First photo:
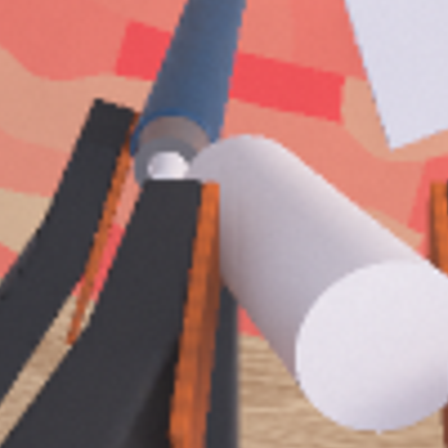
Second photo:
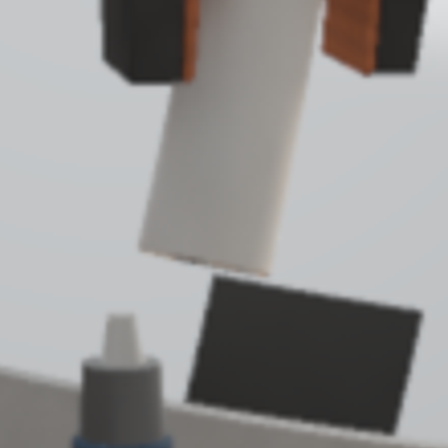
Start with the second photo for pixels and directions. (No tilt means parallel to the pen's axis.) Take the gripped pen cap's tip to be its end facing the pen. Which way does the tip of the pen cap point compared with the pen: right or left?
Left
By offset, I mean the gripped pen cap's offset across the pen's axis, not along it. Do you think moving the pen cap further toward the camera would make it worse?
No
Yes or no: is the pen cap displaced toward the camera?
No
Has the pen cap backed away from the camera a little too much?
Yes
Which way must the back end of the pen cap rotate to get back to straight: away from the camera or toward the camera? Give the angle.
Toward the camera, 9°
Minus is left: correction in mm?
-7.9 mm
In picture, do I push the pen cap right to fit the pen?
No
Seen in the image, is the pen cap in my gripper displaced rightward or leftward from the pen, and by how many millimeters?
Rightward, 7.9 mm
